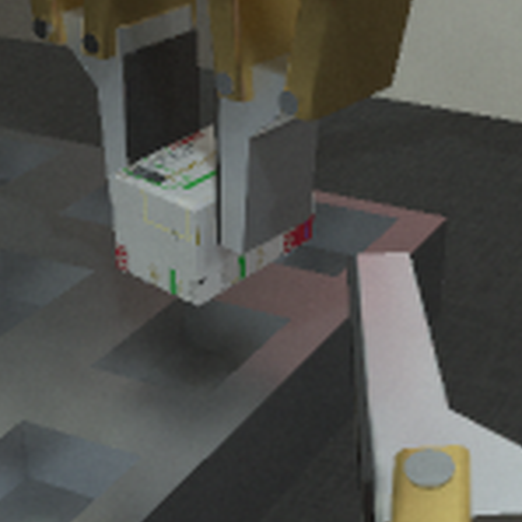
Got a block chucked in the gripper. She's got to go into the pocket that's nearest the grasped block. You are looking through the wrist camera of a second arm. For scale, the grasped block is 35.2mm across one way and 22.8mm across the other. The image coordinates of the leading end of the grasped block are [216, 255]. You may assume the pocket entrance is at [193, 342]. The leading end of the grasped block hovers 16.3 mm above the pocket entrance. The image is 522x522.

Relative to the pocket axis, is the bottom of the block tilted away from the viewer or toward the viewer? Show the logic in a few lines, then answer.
If it were straight, the block would be seen about 65° from end-on
It's seen about 59° from end-on
Its top leans 65 - 59 = 6° toward the viewer, so its bottom points away from the viewer
Answer: Away
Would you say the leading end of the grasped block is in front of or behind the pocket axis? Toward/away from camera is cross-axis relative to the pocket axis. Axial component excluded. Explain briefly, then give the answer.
Bottom at [216, 255], pocket at [193, 342]
Gap along the axis ≈ 16.3 mm
Pushed straight in, it lands at [216, 325]
Its miss has a component of 17.0 px away from the viewer
Scale that way ≈ 2.21 px/mm
Offset = 17.0 / 2.21 = 7.7 mm
Answer: Behind
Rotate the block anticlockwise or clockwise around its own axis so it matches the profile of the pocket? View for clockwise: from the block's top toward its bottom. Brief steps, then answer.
Across its bottom, its midline runs from [180, 239] to [253, 272]
Matched to the pocket, that would run from [172, 244] to [260, 267]
So it's rolled about 14° clockwise
Answer: Anticlockwise
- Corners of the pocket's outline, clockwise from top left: [89, 367], [183, 292], [291, 318], [204, 399]
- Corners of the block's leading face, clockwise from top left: [124, 270], [232, 210], [305, 241], [198, 306]
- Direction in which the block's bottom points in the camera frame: [-0.01, 0.85, 0.52]
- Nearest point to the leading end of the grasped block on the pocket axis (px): [193, 271]
